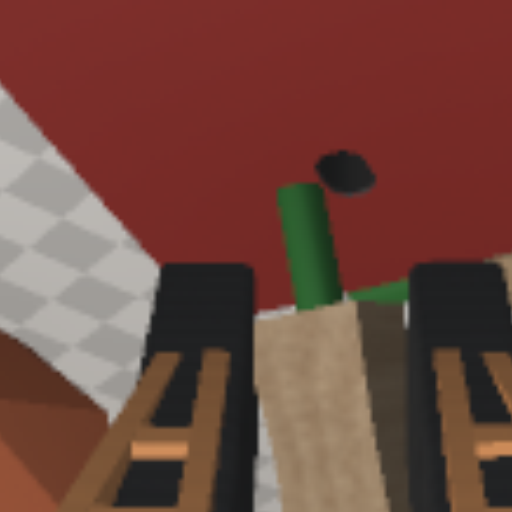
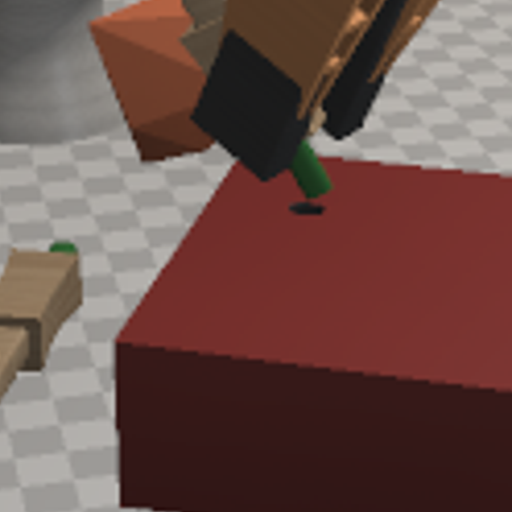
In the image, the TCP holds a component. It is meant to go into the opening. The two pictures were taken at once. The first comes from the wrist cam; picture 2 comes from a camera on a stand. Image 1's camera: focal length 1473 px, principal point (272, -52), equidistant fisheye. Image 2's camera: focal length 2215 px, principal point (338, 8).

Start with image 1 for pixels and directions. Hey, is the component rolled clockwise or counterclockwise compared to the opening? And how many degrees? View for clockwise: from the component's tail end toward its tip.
Unclear from this view: probably between 14 degrees clockwise and 15 degrees counterclockwise. I'd look again from closer, or from another side.
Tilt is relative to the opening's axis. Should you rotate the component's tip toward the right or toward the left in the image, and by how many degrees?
Toward the right, 10°
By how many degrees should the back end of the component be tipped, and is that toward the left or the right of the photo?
10°, toward the left.
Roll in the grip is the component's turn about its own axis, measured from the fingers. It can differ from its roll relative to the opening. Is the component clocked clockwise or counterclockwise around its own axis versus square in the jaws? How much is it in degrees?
Unclear from this view: somewhere between 16 degrees counterclockwise and 45 degrees counterclockwise. I'd look again from closer, or from another side.
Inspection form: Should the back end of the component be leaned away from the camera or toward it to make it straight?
The back end should be leaned 28° toward the camera.
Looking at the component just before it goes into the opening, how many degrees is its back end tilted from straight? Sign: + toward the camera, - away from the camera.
-28°
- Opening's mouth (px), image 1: (345, 174)
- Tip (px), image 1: (299, 188)
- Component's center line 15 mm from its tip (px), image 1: (330, 360)
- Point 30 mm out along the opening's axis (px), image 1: (348, 488)
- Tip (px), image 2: (319, 193)
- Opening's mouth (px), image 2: (306, 208)
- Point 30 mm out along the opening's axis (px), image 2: (306, 45)
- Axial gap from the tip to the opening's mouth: 1.4 mm
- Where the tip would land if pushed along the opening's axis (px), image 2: (319, 200)
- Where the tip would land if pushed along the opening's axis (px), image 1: (299, 175)
